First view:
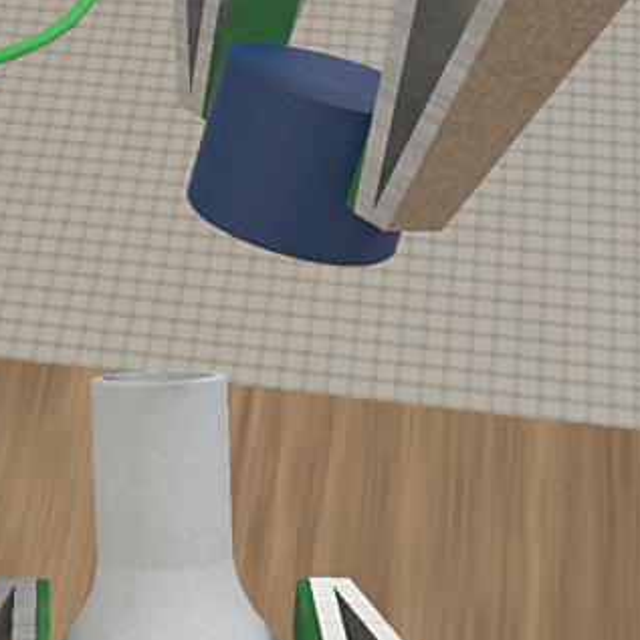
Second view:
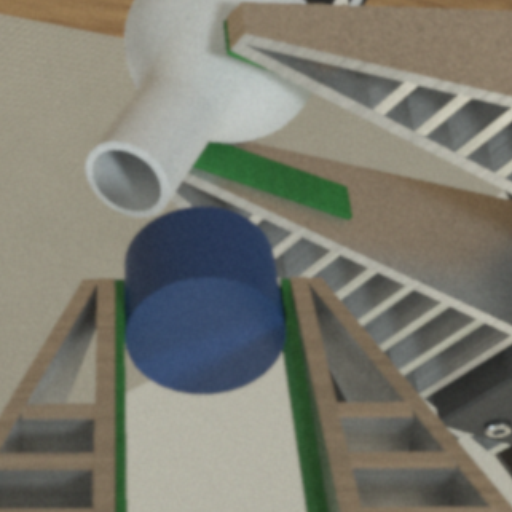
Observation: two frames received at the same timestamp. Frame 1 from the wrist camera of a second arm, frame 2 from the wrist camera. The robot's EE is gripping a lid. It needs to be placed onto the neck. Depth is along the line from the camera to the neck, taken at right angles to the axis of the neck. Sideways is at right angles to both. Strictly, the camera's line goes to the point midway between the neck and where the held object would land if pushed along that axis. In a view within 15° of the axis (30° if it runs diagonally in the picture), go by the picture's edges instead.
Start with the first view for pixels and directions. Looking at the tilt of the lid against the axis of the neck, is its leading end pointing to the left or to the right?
Left
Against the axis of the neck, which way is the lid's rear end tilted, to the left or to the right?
Right
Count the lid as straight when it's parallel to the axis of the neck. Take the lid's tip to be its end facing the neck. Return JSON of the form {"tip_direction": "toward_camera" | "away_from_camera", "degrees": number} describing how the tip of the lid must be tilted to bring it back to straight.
{"tip_direction": "toward_camera", "degrees": 19}
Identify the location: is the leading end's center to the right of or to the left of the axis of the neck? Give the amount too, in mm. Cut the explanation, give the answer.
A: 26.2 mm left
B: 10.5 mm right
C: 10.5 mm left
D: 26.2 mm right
B
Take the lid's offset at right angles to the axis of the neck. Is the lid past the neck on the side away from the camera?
No
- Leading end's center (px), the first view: (289, 223)
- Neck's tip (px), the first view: (158, 376)
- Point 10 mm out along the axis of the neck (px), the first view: (153, 252)
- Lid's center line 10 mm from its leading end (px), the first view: (328, 95)
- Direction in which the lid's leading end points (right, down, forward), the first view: [-0.23, 0.90, 0.38]
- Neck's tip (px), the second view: (126, 180)
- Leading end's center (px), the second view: (199, 263)
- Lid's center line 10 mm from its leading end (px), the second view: (204, 329)
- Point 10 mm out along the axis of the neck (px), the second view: (89, 232)
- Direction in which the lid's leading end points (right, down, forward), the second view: [0.01, -0.55, 0.83]
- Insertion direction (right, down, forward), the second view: [0.43, -0.53, 0.73]
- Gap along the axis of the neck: 11.9 mm
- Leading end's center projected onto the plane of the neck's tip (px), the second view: (238, 197)
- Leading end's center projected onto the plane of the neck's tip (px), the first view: (294, 383)
